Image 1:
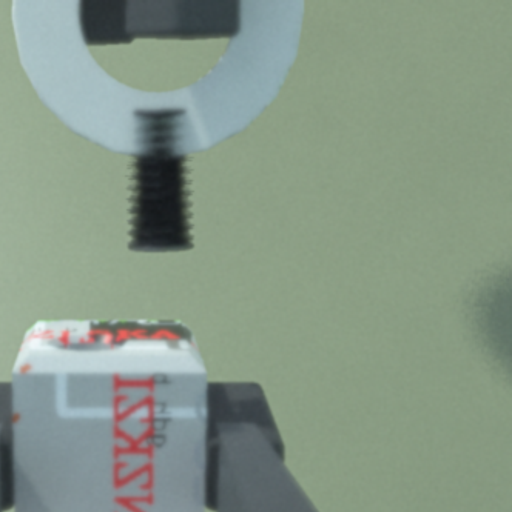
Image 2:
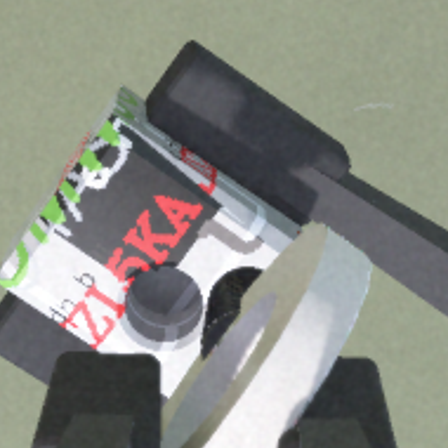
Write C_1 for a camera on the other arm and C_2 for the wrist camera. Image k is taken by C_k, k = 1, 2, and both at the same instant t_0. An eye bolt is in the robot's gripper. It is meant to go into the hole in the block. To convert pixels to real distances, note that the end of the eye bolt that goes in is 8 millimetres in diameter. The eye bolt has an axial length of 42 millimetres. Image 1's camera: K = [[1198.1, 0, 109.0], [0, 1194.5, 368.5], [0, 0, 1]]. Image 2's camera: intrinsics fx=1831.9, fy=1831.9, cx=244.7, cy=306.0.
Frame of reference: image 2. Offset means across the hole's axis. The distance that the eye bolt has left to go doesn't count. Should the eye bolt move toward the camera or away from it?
away
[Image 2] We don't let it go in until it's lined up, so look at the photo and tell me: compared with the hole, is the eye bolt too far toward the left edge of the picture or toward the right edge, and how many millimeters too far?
Toward the right edge, 8.6 mm
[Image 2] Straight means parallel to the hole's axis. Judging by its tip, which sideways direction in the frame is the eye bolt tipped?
Right
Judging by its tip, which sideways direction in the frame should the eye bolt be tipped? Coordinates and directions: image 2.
Left
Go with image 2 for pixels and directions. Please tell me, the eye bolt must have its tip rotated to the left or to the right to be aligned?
To the left.
